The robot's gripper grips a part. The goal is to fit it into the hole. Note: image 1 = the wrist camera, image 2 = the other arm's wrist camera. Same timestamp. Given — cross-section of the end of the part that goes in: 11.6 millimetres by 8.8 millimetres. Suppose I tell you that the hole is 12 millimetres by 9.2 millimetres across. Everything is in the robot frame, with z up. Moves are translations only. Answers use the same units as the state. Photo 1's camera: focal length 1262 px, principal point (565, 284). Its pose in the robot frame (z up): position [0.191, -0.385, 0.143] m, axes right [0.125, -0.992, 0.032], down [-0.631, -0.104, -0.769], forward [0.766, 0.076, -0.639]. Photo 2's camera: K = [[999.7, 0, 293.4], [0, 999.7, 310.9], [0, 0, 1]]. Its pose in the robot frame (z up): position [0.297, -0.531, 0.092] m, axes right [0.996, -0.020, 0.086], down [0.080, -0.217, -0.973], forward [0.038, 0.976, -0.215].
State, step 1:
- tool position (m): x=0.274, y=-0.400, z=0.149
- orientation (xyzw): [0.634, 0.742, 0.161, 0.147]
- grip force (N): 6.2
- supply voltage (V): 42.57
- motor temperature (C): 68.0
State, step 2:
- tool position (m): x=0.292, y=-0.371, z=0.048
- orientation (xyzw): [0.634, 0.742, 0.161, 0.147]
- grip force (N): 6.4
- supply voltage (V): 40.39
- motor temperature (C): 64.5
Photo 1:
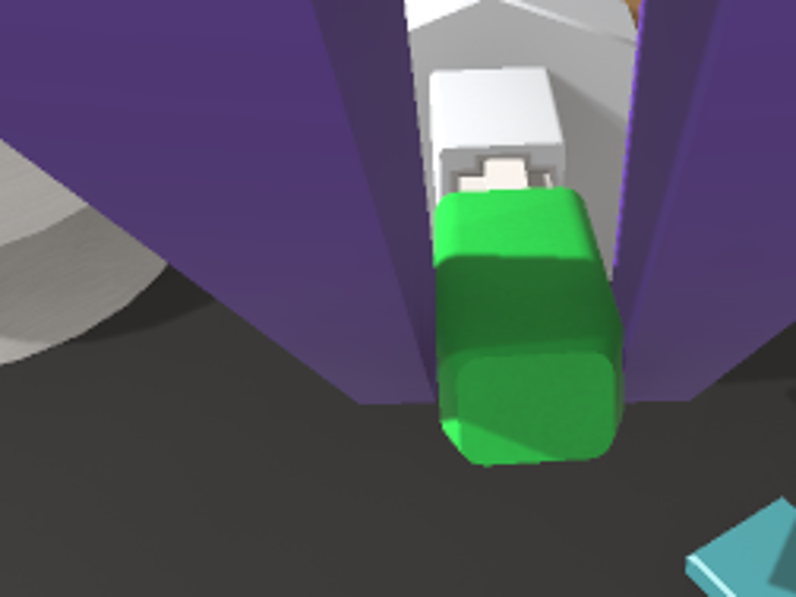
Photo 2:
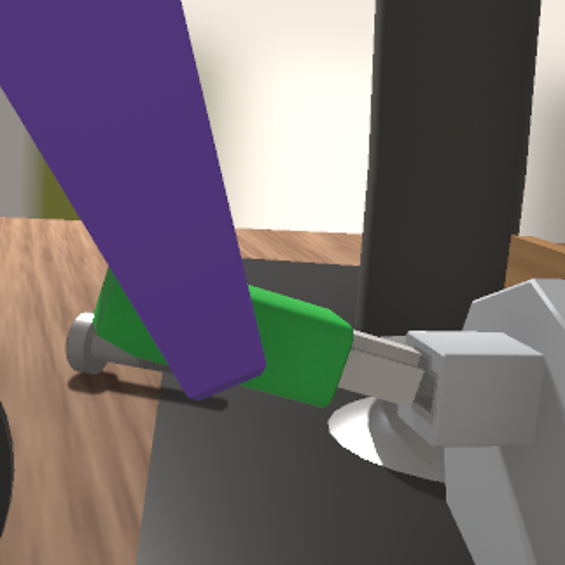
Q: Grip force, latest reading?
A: 6.4 N
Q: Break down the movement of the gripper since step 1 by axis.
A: x=0.018, y=0.029, z=-0.101
